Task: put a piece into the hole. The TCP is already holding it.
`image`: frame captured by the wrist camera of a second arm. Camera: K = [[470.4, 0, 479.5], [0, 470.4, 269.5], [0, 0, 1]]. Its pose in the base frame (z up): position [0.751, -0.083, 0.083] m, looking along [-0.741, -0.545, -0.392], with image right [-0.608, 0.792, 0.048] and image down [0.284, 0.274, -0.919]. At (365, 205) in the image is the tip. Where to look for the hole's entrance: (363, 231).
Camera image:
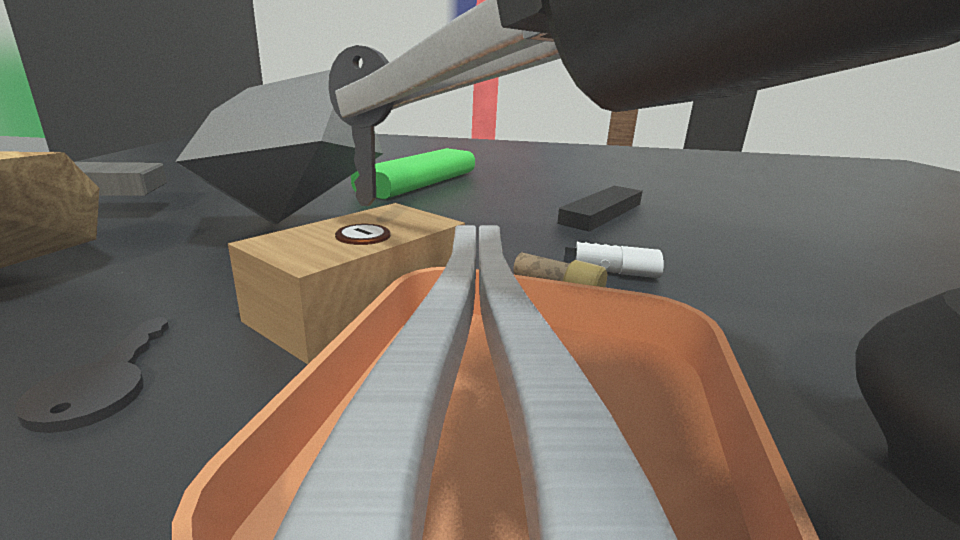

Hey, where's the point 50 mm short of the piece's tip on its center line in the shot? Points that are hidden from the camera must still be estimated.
(360, 48)
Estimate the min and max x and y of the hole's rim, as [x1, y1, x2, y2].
[352, 228, 373, 235]
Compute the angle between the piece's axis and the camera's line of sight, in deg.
82 deg
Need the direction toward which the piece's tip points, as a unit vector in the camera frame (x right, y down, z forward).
[-0.03, 0.96, 0.27]
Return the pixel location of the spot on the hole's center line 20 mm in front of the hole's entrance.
(360, 173)
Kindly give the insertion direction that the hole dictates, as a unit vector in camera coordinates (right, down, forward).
[-0.05, 0.92, 0.39]
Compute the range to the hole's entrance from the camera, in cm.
16.8 cm
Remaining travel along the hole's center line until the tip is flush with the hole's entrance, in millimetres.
8.0 mm
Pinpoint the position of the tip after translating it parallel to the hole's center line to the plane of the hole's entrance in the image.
(366, 227)
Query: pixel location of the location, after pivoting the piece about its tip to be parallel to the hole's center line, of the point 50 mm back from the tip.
(357, 46)
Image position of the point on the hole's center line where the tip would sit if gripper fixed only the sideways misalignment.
(361, 209)
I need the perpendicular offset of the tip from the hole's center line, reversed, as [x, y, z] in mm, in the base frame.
[3.7, 2.5, 0.0]
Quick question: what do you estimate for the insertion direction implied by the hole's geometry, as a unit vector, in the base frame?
[0.00, 0.00, -1.00]
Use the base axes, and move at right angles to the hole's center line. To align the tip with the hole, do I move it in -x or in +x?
+x
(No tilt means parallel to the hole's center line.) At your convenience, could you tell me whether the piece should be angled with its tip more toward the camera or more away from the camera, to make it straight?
Away
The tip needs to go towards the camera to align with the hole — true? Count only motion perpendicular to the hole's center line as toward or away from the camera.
Yes
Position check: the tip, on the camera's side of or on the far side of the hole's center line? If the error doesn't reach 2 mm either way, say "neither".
Far side
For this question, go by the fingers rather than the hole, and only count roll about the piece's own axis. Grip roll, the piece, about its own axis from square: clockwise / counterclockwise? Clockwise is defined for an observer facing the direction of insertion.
Counterclockwise
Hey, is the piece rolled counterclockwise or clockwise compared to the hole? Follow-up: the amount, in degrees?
Counterclockwise, 12 deg
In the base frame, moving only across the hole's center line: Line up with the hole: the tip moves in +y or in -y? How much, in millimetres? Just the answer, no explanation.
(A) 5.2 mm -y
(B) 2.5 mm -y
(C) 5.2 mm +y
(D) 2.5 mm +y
D
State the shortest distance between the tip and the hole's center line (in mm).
4.5 mm
